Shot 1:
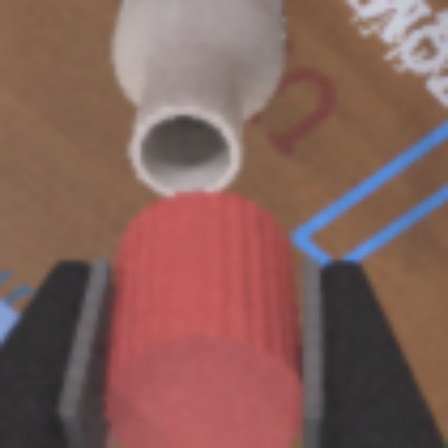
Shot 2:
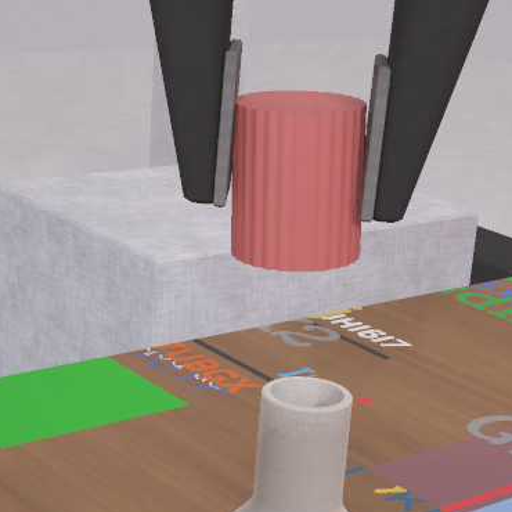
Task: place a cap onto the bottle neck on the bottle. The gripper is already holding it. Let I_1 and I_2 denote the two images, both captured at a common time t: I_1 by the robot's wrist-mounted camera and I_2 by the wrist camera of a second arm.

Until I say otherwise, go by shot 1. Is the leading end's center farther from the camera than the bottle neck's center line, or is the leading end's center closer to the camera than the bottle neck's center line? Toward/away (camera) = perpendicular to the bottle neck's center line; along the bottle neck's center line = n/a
Closer
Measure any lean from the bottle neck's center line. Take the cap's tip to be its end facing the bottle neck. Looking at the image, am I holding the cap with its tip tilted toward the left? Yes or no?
Yes
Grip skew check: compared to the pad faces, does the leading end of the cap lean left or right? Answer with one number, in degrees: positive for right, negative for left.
-4
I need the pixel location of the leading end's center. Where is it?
[204, 261]
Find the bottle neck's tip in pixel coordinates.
[185, 154]
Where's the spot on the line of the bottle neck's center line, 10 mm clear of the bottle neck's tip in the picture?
[179, 200]
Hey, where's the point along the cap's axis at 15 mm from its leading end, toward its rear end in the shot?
[205, 356]
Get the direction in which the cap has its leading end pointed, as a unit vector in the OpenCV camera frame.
[-0.05, -0.53, 0.85]
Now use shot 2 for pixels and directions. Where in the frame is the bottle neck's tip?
[307, 392]
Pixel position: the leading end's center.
[295, 253]
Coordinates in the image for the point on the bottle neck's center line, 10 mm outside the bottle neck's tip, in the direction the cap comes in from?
[312, 331]
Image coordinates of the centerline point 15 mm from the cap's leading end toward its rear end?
[298, 152]
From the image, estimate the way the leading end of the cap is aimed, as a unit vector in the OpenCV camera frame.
[-0.02, 0.94, 0.35]
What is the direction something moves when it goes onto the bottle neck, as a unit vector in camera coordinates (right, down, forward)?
[-0.08, 0.93, 0.35]
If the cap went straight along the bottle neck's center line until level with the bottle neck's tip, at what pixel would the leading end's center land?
[283, 392]
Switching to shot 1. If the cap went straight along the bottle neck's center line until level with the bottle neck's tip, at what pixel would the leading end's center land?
[213, 151]
